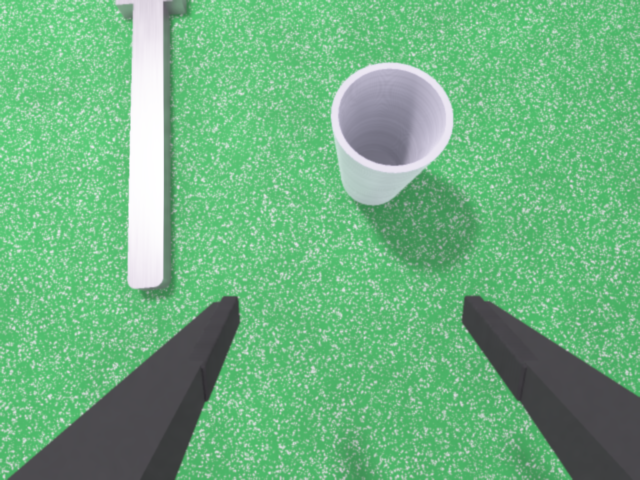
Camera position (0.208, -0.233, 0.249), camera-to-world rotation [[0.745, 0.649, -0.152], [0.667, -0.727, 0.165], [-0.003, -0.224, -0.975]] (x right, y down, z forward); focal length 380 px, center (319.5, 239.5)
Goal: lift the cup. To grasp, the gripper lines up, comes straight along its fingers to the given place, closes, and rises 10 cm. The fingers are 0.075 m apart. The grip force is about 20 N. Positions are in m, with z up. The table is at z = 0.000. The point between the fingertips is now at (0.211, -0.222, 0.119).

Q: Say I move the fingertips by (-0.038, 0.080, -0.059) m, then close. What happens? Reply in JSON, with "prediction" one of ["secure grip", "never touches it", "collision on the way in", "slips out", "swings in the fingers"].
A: {"prediction": "secure grip"}

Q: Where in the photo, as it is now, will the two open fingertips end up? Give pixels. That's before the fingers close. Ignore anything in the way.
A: (316, 155) and (455, 154)

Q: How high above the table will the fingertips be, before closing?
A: 0.060 m

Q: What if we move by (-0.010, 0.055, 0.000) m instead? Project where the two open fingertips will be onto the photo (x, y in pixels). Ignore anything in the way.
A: (327, 177) and (532, 176)

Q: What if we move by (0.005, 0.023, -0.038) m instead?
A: (302, 281) and (471, 280)

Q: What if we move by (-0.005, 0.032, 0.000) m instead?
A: (292, 232) and (505, 231)
